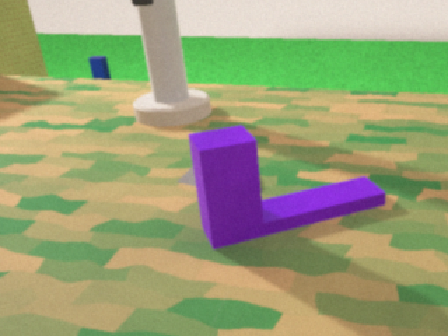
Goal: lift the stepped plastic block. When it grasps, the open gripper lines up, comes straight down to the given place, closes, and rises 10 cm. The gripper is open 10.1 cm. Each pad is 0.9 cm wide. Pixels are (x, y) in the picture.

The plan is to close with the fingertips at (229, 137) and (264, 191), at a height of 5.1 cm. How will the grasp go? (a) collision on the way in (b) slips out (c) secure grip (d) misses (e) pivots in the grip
c
